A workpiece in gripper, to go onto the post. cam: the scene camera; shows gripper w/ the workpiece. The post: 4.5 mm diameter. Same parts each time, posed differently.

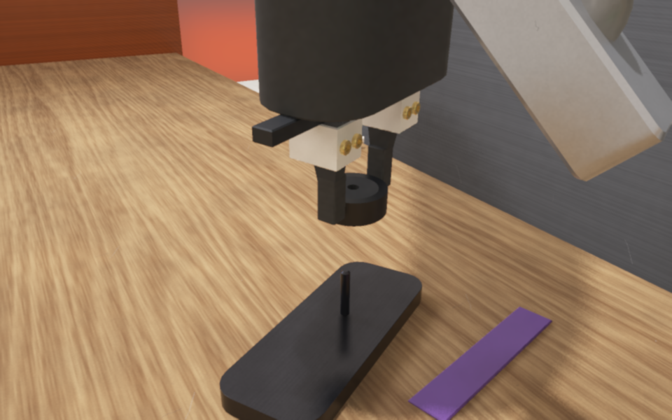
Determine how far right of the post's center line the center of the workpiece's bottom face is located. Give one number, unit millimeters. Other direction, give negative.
+2.6
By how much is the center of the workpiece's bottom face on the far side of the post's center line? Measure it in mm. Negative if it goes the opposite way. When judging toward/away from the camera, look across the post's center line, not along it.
+3.4
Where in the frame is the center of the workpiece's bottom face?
(352, 210)
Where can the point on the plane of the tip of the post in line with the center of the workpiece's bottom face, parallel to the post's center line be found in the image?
(351, 266)
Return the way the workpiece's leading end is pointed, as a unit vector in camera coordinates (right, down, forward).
[-0.02, 0.88, 0.47]

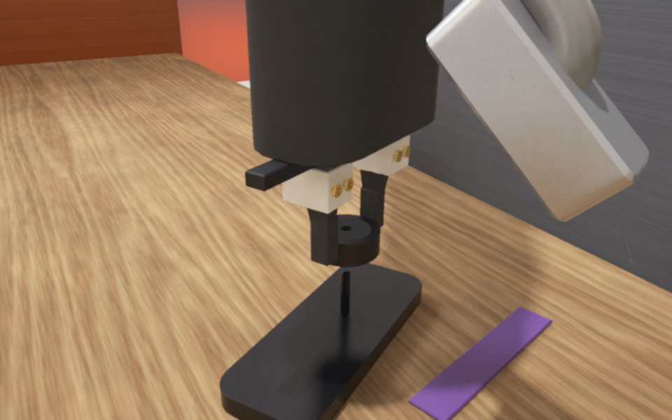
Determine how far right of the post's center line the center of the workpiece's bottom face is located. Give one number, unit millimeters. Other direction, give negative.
0.0
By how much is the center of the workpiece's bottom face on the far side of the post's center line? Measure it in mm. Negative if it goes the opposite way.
0.0
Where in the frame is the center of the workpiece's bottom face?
(345, 251)
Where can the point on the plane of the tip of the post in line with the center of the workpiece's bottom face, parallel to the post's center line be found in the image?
(345, 270)
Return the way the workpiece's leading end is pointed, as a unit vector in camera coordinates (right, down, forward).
[-0.01, 0.91, 0.41]

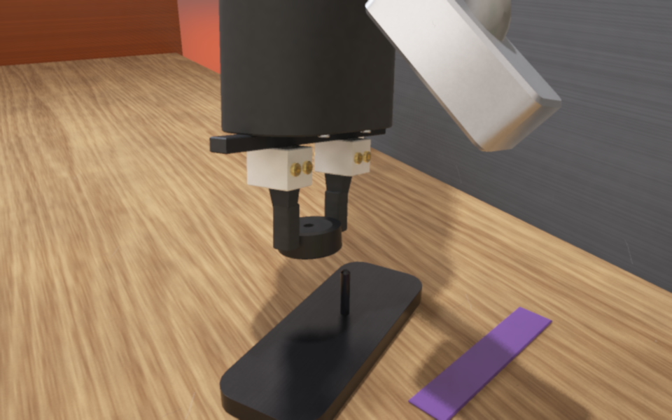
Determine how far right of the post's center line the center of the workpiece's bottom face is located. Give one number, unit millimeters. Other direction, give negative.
-16.7
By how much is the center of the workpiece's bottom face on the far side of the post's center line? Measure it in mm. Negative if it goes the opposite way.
+11.6
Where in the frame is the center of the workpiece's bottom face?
(310, 248)
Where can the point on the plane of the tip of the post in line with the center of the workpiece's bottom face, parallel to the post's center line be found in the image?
(310, 258)
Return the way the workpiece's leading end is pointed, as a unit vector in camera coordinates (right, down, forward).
[0.05, 0.96, 0.28]

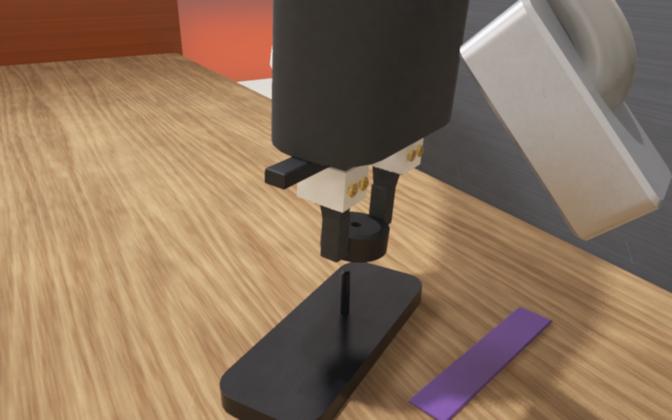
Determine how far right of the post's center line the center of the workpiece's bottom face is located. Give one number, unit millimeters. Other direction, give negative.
+3.4
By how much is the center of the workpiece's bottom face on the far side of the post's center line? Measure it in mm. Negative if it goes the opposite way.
+1.5
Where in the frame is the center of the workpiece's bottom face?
(353, 247)
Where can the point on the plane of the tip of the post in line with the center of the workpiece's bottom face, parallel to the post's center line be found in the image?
(352, 268)
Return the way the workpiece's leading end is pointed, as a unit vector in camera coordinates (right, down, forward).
[-0.09, 0.92, 0.38]

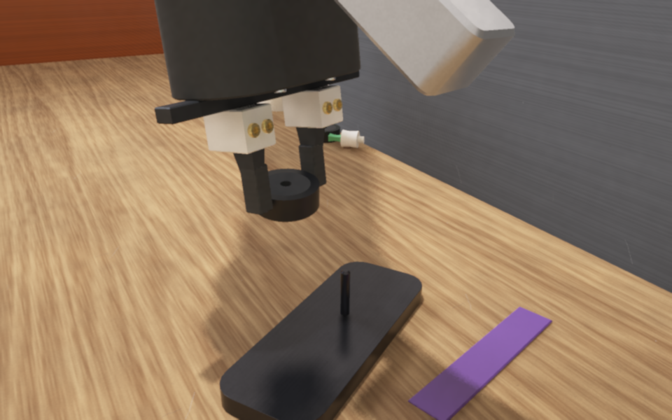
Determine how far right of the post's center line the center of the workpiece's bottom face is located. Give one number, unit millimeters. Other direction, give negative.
-27.3
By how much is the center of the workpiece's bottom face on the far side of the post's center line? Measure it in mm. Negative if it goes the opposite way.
+14.4
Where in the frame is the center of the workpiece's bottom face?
(286, 205)
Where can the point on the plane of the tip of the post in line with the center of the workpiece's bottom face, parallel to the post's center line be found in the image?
(288, 256)
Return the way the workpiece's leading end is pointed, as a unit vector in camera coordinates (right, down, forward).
[-0.02, 0.86, 0.51]

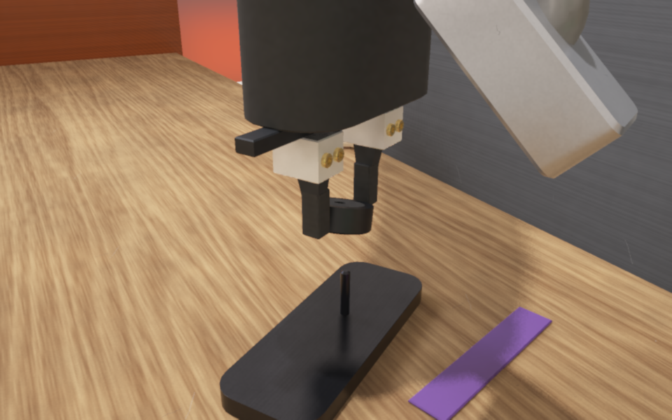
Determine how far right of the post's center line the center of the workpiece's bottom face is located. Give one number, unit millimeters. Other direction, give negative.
-4.0
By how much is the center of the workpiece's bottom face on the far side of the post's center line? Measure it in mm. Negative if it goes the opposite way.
+2.6
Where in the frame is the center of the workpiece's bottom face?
(337, 227)
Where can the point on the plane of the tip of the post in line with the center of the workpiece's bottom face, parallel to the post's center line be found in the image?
(337, 267)
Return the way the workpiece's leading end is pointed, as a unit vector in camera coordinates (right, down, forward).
[-0.10, 0.98, 0.16]

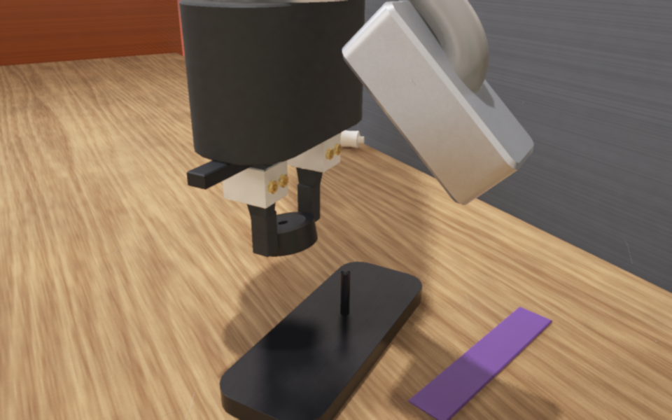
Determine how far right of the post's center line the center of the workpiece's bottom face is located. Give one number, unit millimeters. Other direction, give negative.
-27.7
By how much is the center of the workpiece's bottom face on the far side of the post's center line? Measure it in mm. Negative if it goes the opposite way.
+20.5
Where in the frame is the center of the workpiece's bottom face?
(287, 244)
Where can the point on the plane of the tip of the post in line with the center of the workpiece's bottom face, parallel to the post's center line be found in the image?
(287, 250)
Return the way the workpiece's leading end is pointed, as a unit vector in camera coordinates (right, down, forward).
[0.17, 0.94, 0.30]

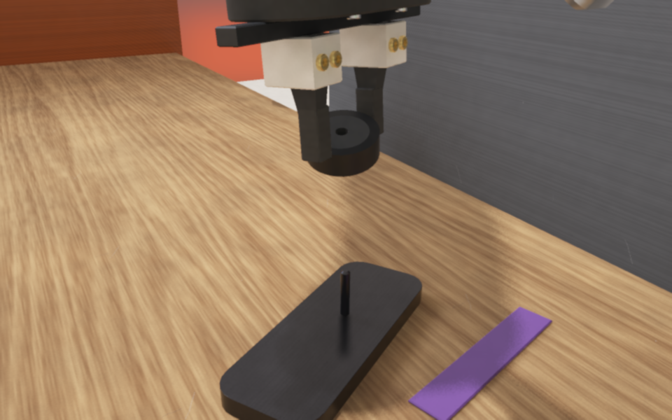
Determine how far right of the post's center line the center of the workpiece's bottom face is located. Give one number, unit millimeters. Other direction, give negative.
-1.9
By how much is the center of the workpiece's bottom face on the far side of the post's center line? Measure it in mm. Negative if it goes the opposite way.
-3.6
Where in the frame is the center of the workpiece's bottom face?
(342, 154)
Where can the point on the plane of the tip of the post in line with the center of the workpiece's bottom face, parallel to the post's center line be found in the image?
(341, 274)
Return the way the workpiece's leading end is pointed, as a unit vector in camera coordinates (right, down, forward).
[0.05, 0.72, 0.69]
